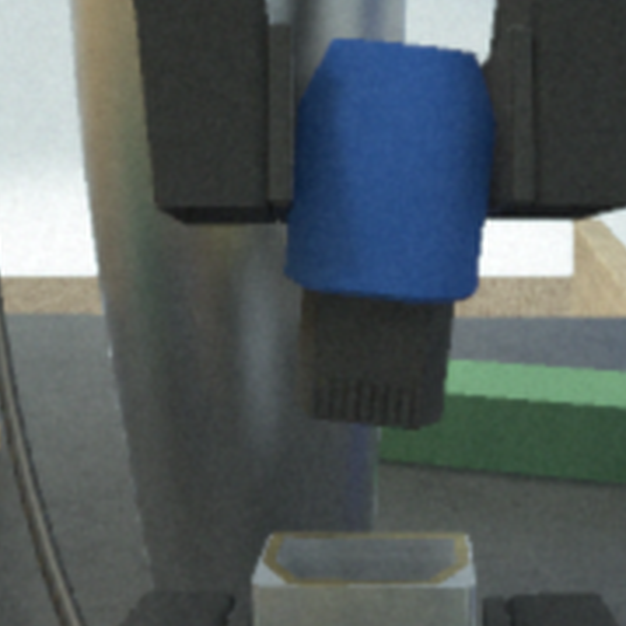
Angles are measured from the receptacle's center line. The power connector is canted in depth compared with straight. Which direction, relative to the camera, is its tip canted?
Away from the camera
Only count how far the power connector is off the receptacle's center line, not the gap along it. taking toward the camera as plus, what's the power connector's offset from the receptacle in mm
-16.1 mm
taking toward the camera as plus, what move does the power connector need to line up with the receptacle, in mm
+16.1 mm
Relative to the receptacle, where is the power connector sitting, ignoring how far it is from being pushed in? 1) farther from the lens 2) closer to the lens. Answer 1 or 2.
1
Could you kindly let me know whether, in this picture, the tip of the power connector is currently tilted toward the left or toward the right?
The tip is tilted toward the left.
